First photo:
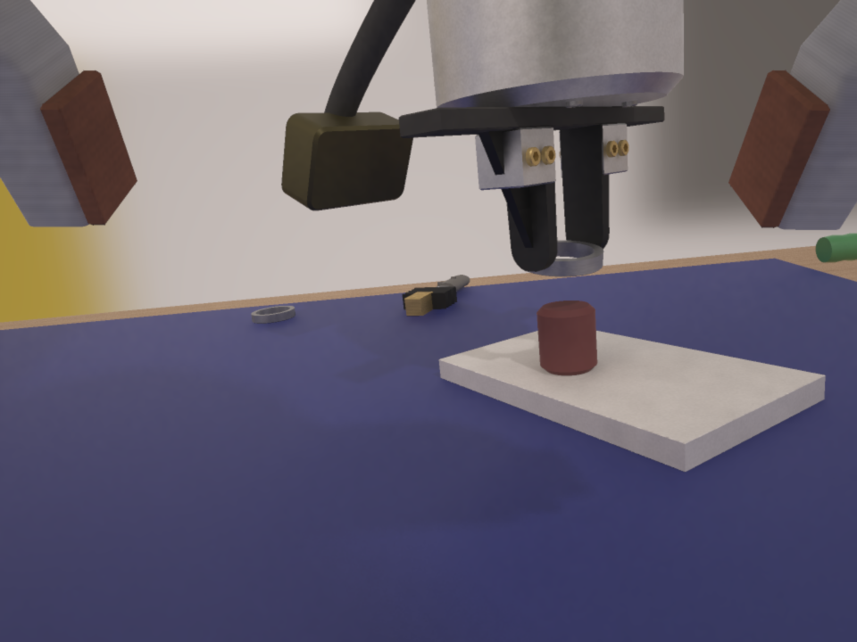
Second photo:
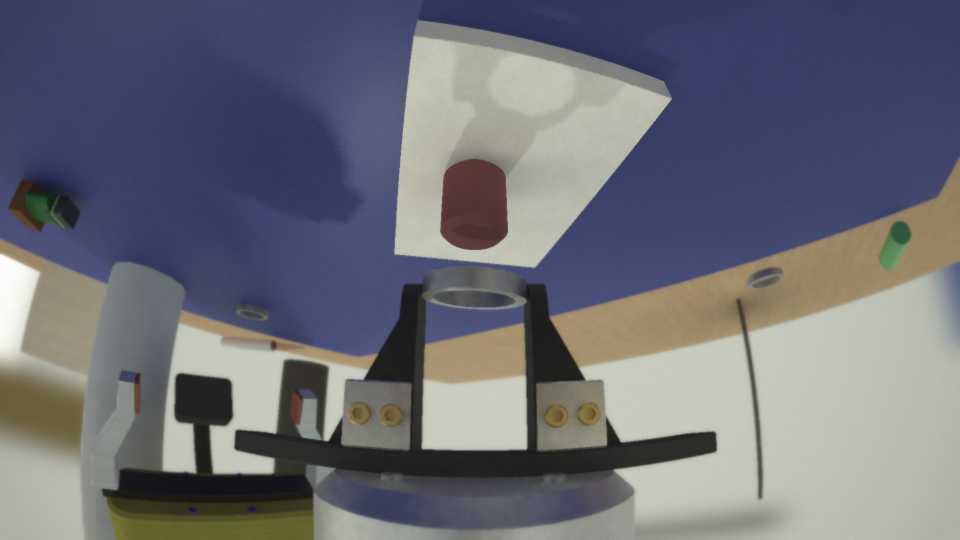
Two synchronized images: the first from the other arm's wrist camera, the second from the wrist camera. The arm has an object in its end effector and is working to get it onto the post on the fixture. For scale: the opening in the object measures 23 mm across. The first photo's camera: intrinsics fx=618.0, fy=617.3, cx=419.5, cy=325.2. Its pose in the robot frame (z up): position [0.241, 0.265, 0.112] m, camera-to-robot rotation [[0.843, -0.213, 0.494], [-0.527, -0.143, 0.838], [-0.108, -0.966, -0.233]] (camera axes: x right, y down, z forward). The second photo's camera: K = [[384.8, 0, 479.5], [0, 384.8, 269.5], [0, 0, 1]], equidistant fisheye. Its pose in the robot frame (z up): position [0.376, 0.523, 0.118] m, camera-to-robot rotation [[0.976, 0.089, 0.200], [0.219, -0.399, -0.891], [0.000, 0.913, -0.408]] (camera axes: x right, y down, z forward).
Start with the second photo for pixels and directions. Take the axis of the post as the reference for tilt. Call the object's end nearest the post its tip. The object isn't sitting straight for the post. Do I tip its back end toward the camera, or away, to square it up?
Toward
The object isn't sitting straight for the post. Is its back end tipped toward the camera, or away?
Away
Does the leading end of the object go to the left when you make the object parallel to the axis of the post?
yes
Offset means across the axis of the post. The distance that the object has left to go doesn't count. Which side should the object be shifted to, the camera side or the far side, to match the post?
The far side, 1 mm.
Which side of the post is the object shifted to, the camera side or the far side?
The camera side, 1 mm.
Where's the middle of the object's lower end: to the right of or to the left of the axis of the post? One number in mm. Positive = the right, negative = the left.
0
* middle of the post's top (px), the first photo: (565, 305)
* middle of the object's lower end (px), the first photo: (560, 265)
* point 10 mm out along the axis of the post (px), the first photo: (563, 278)
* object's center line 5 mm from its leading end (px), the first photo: (560, 251)
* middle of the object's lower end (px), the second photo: (475, 280)
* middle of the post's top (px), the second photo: (474, 237)
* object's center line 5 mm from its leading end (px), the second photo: (474, 298)
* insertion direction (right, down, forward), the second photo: [0.00, -0.91, 0.41]
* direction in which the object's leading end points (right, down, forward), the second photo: [0.05, -0.96, 0.28]
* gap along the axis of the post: 15 mm
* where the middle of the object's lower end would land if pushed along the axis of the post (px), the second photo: (475, 235)
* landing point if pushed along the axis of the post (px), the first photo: (562, 304)
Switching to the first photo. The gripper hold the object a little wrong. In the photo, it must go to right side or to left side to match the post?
Right side
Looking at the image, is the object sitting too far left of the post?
Yes
